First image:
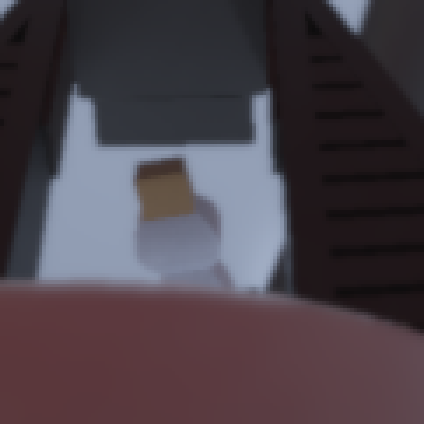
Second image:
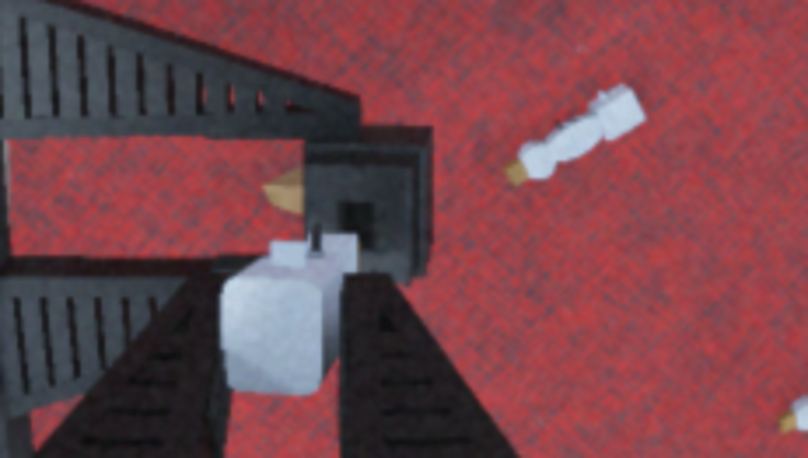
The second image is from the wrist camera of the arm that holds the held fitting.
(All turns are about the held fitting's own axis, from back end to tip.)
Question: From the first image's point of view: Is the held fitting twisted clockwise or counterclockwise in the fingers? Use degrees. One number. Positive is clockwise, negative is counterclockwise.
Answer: -2
